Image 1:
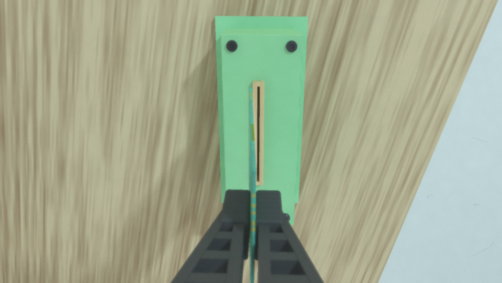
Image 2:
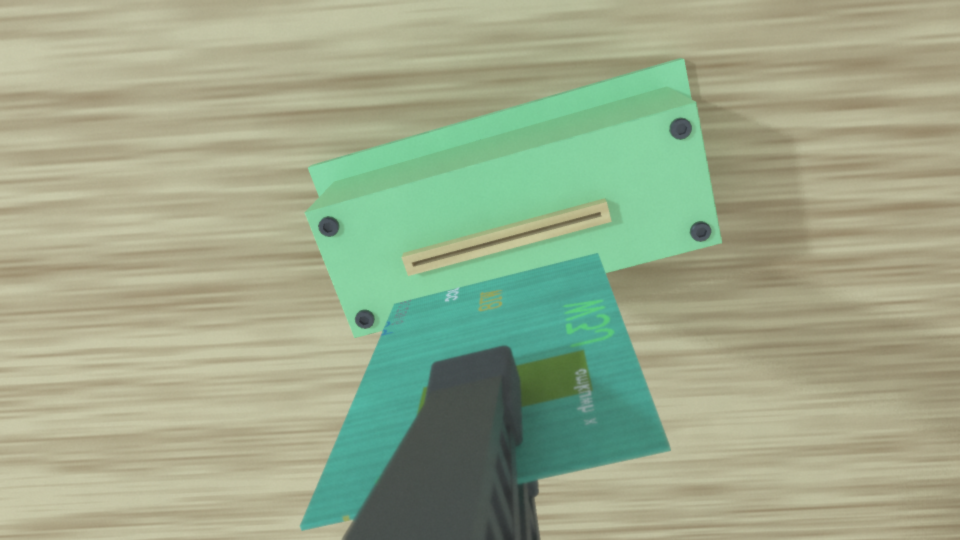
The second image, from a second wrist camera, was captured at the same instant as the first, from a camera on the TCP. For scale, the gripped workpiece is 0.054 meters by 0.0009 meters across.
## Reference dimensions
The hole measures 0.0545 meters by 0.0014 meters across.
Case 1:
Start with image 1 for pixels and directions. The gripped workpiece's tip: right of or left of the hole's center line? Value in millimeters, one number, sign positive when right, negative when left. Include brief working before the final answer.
Tip at [250, 142], hole at [258, 136]
Gap along the axis ≈ 18.2 mm
Pushed straight in, it lands at [251, 129]
Its miss has a component of 7.4 px left
Scale that way ≈ 1.87 px/mm
Offset = 7.4 / 1.87 = 4.0 mm
Final answer: -4.0

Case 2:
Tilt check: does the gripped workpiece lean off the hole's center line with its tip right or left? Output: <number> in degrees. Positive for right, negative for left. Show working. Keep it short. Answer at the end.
Tip at [250, 142]
50 mm back along its center line: [251, 193]
If it were straight, that would be at [247, 193]
The difference has a component of 4.4 px right
At about 2.77 px/mm, that's 4.4 / 2.77 = 1.6 mm
Its rear end leans asin(1.6 / 50) = 2° that way, so its tip points left
Final answer: -2

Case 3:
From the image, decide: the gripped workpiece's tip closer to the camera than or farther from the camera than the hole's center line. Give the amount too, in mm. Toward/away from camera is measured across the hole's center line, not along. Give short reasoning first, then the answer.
Image 1: tip at [250, 142], hole at [258, 136]
Image 2: tip at [494, 279], hole at [505, 239]
Let g be the gap along the axis, d the offset away from image 1's camera, and s the offset to the right in image 1
s ≈ -4.0 mm
In image 1 it looks 2.9 mm out along the axis: 0.35 g + 0.93 d + 0.03 s = 2.9
In image 2 it looks 10.3 mm out along the axis: 0.32 g - 0.23 d - 0.92 s = 10.3
Solving: g = 18.1 mm, d = -3.6 mm
Final answer: Closer, 3.6 mm

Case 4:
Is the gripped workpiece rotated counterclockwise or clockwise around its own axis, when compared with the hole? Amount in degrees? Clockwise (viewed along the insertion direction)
Clockwise, 1°
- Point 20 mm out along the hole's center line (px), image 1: [258, 151]
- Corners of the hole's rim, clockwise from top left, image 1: [257, 88], [259, 88], [259, 180], [256, 180]
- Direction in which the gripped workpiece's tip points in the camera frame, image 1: [-0.03, -0.36, 0.93]
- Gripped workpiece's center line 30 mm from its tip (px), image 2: [491, 327]
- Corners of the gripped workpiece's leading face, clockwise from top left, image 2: [399, 302], [592, 253], [593, 257], [400, 305]
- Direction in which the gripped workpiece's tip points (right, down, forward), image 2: [0.02, -0.33, 0.94]
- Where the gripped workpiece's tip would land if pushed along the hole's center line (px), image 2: [495, 255]

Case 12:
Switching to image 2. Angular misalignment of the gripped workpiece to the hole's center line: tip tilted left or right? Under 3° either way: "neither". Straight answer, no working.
neither
